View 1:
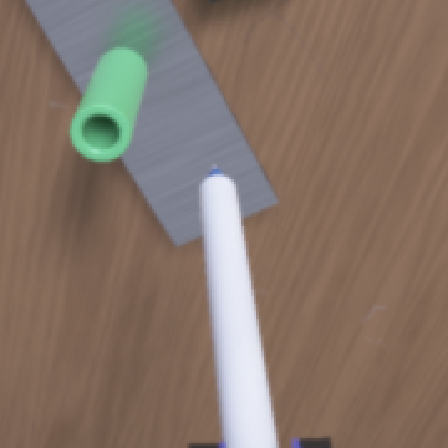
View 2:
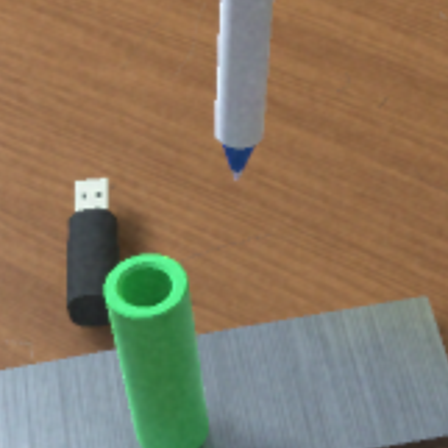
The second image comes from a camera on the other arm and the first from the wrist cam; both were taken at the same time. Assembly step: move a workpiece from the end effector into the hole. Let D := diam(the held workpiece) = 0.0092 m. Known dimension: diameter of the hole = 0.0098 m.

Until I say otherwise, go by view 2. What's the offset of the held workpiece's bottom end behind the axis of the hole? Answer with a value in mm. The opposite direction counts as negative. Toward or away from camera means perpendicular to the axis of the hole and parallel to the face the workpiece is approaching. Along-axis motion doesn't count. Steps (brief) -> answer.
View 2: leading end at [236, 178], hole at [145, 284]
View 1: leading end at [214, 167], hole at [100, 134]
Let g be the gap along the axis, d the offset away from view 2's camera, and s the offset to the right in view 2
s ≈ 19.8 mm
In view 2 it looks 17.4 mm out along the axis: 0.66 g + 0.75 d - 0.05 s = 17.4
In view 1 it looks -1.4 mm out along the axis: 0.42 g - 0.64 d + 0.64 s = -1.4
Solving: g = 1.6 mm, d = 23.1 mm
=> 23.1

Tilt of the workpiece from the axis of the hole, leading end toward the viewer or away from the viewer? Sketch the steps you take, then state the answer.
If it were straight, the workpiece would be seen about 45° from end-on
It's seen about 48° from end-on
Its tail end leans 48 - 45 = 3° away from the viewer, so its leading end points toward the viewer
=> toward

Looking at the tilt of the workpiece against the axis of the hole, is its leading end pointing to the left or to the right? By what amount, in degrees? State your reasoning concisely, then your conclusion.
Leading end at [236, 178]
30 mm back along its center line: [243, 57]
If it were straight, that would be at [226, 62]
The difference has a component of 17.8 px to the right
At about 5.54 px/mm, that's 17.8 / 5.54 = 3.2 mm
Its tail end leans asin(3.2 / 30) = 6° that way, so its leading end points to the left
=> 6° left
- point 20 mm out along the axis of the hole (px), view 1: [88, 168]
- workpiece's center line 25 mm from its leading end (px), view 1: [221, 221]
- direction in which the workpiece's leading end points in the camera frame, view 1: [-0.12, -0.61, 0.78]
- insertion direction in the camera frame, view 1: [-0.05, -0.54, 0.84]
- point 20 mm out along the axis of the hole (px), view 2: [132, 211]
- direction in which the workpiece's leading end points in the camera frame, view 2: [-0.08, 0.59, 0.80]
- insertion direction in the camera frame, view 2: [0.02, 0.55, 0.83]
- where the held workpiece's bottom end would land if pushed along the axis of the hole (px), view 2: [237, 183]
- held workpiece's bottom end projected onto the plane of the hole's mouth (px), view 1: [214, 164]
